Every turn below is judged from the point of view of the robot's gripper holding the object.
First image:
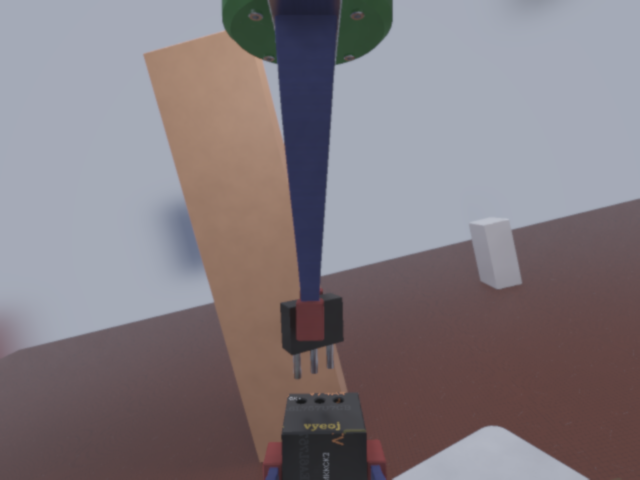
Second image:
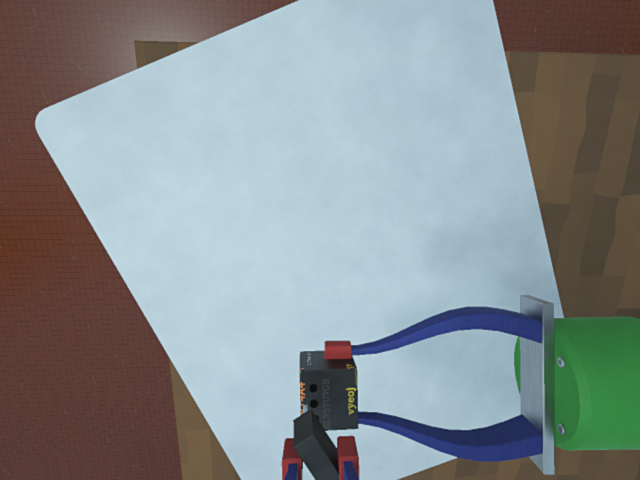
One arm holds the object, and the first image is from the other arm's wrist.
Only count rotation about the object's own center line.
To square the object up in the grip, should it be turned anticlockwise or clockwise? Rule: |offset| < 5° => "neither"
Clockwise

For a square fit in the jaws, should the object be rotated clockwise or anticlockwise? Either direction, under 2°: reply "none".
Clockwise
